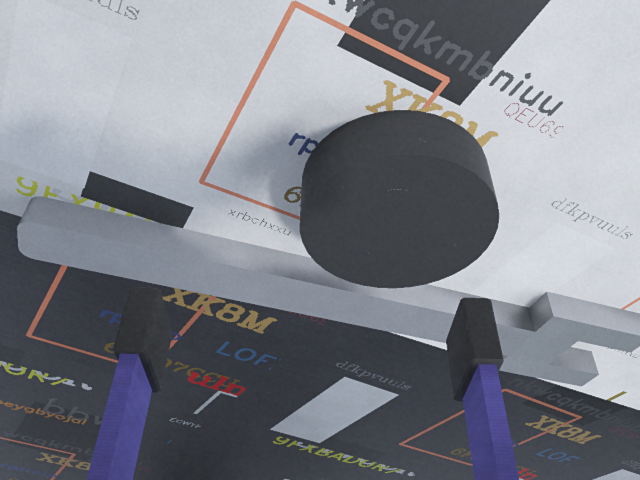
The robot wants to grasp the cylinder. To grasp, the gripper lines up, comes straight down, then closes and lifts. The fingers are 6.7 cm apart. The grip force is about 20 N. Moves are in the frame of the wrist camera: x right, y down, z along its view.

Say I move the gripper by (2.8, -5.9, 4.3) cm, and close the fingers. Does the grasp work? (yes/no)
no

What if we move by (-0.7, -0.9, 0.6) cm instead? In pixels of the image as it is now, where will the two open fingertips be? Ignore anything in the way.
(144, 270) and (418, 279)

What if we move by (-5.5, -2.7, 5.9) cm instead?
(45, 208) and (247, 215)
